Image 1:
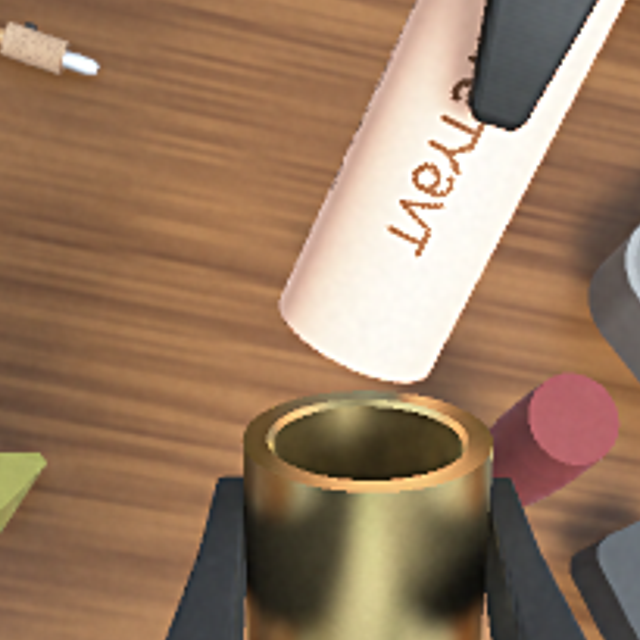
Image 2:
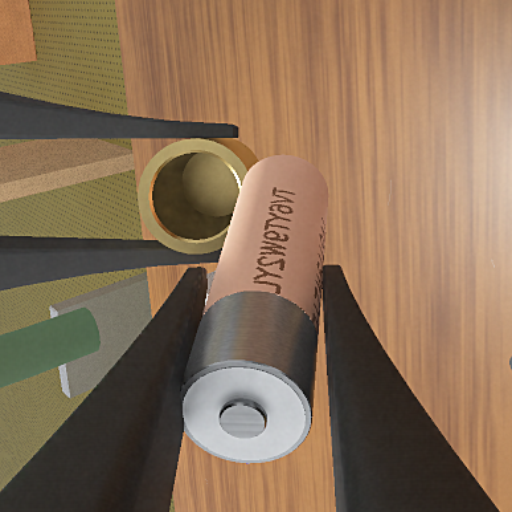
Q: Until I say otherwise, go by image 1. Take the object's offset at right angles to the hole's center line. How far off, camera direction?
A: 22 mm too far from the camera.
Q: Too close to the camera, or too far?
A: Too far.
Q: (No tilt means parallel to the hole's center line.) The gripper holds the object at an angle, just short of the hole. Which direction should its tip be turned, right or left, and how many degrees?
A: Right, 23.6 degrees
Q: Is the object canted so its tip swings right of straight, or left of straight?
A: Left
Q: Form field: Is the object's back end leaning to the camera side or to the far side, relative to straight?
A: The back end leans 4.0° to the camera side.
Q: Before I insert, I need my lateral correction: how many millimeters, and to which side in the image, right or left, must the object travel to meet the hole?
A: 2 mm, right
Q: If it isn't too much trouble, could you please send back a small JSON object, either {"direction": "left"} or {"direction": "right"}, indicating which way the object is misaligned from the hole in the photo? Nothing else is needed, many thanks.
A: {"direction": "left"}
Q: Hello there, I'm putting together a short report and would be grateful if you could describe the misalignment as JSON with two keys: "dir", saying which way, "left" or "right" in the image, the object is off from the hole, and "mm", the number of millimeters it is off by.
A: {"dir": "left", "mm": 2}
